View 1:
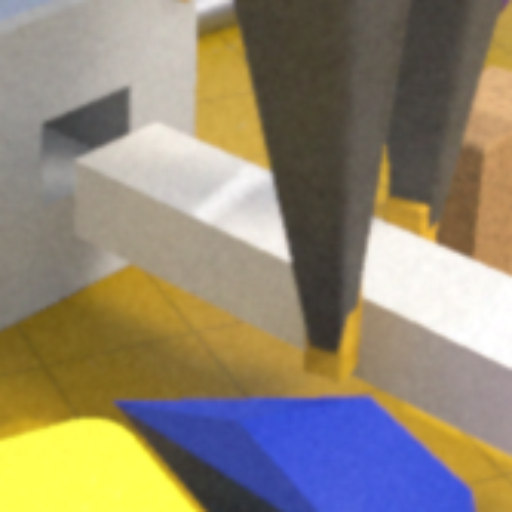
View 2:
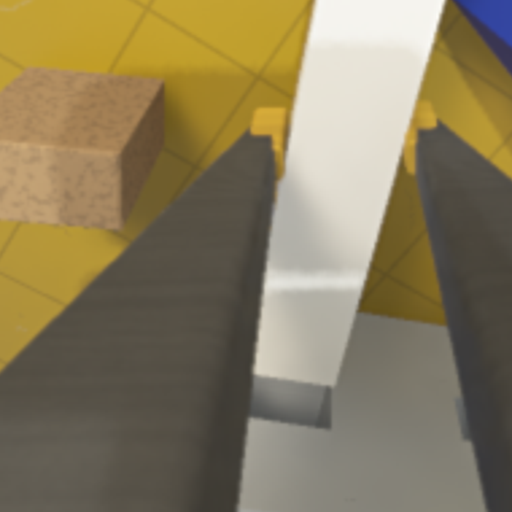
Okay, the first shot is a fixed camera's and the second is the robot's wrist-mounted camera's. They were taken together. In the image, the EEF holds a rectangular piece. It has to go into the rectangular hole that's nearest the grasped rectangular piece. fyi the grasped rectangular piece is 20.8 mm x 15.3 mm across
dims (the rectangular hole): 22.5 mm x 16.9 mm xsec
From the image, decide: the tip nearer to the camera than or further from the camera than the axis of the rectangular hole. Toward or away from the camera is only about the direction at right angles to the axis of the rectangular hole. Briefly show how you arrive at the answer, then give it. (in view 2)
View 2: tip at (289, 356), rectangular hole at (283, 390)
View 1: tip at (112, 176), rectangular hole at (87, 145)
Let g be the gap along the axis, d the offset away from view 2's camera, and s the offset to the right in view 2
s ≈ -0.5 mm
In view 2 it looks 7.3 mm out along the axis: 0.67 g + 0.74 d = 7.3
In view 1 it looks 3.2 mm across the axis (down is positive): 0.87 d + 0.49 s = 3.2
Solving: g = 6.5 mm, d = 4.0 mm
=> Further
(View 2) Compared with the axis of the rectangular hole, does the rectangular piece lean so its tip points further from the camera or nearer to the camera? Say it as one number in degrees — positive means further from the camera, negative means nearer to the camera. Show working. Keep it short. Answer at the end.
If it were straight, the rectangular piece would be seen about 44° from end-on
It's seen about 44° from end-on
Its tail end leans 44 - 44 = 0°
=> 0
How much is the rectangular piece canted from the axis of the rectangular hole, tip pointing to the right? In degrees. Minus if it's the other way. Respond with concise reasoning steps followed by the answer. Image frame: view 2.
Tip at (289, 356)
50 mm back along its center line: (333, 175)
If it were straight, that would be at (333, 175)
The difference has a component of 0.0 px to the left
At about 4.89 px/mm, that's 0.0 / 4.89 = 0.0 mm
Its tail end leans asin(0.0 / 50) = 0° that way
=> 0
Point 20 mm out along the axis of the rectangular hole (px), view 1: (165, 181)
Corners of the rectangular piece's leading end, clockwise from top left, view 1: (74, 161), (147, 128), (147, 190), (76, 225)
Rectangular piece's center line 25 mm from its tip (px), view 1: (212, 223)
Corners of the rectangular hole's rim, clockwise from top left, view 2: (240, 354), (331, 369), (331, 430), (230, 414)
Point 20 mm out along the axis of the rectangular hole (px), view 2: (299, 325)
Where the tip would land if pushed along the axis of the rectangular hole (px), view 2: (284, 376)
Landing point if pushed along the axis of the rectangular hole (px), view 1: (87, 164)
